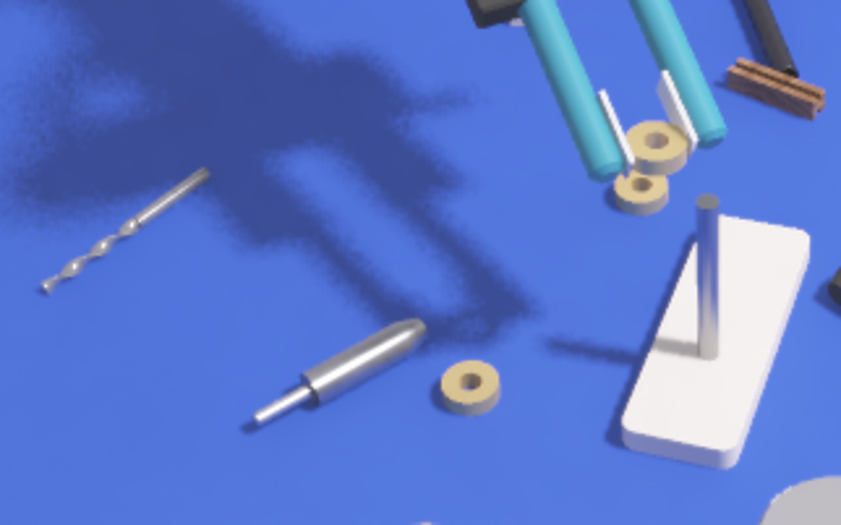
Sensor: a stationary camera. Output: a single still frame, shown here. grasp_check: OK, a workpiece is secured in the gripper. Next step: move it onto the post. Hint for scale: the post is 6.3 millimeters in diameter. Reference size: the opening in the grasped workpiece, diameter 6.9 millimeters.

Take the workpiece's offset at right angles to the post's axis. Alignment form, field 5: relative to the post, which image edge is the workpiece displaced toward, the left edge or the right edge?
Left edge
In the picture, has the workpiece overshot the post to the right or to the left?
It has overshot to the left.
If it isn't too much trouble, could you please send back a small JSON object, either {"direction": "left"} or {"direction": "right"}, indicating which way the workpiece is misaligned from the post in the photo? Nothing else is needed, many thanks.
{"direction": "left"}
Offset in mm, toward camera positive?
-4.4 mm
